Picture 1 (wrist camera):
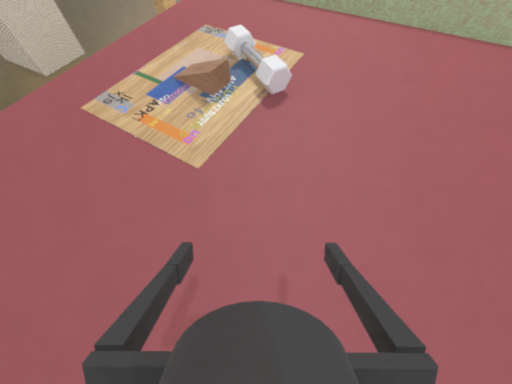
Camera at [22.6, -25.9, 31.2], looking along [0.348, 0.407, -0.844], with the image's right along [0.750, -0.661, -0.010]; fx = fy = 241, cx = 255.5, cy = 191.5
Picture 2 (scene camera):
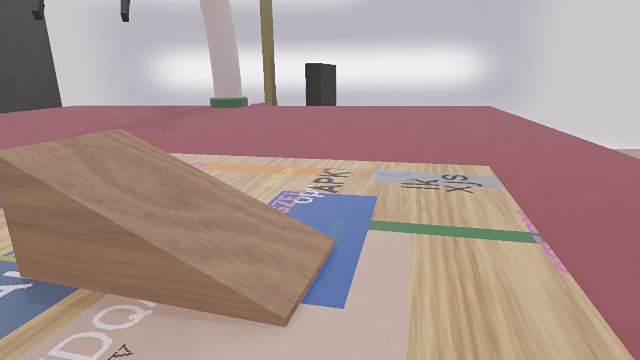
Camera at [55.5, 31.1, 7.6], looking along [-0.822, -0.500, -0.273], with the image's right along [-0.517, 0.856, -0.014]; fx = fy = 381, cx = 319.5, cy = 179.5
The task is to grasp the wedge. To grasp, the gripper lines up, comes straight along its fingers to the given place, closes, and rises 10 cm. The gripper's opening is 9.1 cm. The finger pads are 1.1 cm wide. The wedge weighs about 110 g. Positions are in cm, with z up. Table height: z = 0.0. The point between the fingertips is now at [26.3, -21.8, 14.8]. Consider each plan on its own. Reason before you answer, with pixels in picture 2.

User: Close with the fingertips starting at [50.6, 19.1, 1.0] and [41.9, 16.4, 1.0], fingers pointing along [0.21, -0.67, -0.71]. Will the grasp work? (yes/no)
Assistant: Open fingertips: [74, 296] and [217, 202]
Their height above the table: 1.0 cm
Way in: clear.
The fingers overlap it by 2.4 cm from their tips.
Width at the pads: 6.0 cm
Once gripped, the pads press on it head-on.
Weight: about 110 g
Center of mass: [150, 219]
The pads can hold that.
Answer: yes

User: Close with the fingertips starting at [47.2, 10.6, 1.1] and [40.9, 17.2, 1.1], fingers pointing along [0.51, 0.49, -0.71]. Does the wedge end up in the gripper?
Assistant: Open fingertips: [53, 213] and [240, 197]
Their height above the table: 1.1 cm
Way in: clear.
The fingers overlap it by 1.3 cm from their tips.
They meet a corner or a slope.
That's too steep for friction to hold.
Answer: No.

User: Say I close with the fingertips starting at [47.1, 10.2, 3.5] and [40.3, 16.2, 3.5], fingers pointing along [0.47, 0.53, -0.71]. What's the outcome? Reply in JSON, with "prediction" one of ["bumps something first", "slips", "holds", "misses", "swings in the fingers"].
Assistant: Open fingertips: [41, 164] and [232, 150]
Their height above the table: 3.5 cm
Way in: clear.
The fingers overlap it by 0.5 cm from their tips.
They meet a corner or a slope.
That's too steep for friction to hold.
Answer: {"prediction": "slips"}
